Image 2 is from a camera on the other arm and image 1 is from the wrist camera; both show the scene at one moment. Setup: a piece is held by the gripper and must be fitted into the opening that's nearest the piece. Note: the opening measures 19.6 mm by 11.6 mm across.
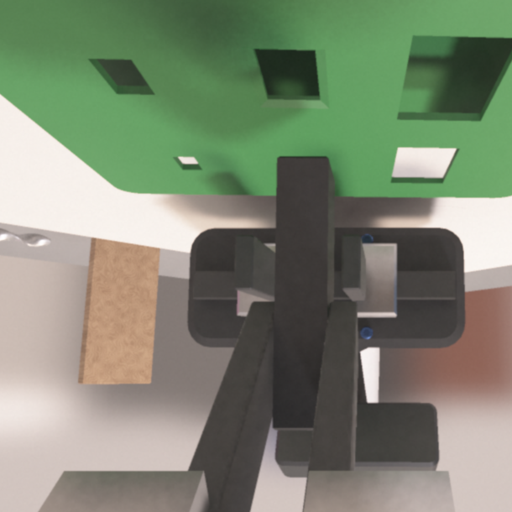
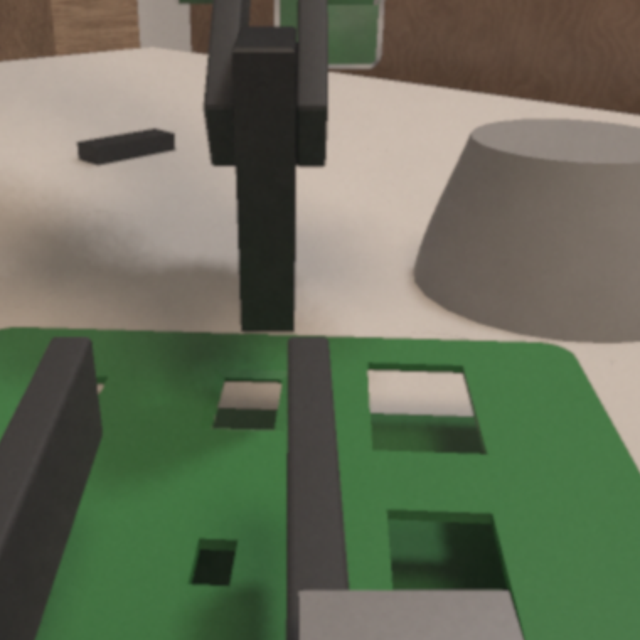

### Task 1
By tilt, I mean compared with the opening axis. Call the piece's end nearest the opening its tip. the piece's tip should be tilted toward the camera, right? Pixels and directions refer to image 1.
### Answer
no

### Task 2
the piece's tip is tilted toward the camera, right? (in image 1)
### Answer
yes

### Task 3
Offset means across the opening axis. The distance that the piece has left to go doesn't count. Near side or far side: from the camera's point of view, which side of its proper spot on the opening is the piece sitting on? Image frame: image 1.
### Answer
Near side

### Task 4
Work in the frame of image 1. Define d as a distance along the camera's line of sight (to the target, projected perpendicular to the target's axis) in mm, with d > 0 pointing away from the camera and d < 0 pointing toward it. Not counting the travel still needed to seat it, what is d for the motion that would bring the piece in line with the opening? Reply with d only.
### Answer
0.6

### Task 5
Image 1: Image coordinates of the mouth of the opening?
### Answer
(289, 81)

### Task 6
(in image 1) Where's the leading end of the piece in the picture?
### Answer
(308, 168)

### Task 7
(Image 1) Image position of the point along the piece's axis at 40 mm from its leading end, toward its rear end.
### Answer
(305, 373)

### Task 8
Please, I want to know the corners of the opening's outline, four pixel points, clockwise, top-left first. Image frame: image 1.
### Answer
(252, 53), (315, 54), (320, 104), (267, 103)

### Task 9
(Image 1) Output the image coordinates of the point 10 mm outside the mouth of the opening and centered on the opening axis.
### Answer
(288, 127)

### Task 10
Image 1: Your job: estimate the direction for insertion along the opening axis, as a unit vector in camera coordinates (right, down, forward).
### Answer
[0.00, -0.98, 0.18]

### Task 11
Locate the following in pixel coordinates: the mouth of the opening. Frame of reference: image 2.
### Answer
(248, 398)

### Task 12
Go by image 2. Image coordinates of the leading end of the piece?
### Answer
(269, 309)

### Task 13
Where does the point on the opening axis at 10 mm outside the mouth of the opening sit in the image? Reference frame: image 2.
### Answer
(247, 351)

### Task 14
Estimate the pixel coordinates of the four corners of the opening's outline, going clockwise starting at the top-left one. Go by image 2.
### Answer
(225, 373), (282, 375), (274, 425), (211, 423)

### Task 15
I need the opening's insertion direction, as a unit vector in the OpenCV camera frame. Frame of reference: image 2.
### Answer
[0.00, 0.92, 0.38]

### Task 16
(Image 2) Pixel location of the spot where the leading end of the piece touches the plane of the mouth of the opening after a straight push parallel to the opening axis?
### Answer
(270, 398)

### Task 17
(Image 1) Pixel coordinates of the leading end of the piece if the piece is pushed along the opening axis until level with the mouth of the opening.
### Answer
(309, 81)

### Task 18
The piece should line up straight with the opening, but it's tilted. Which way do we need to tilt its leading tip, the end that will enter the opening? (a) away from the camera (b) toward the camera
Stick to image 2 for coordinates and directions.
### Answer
b
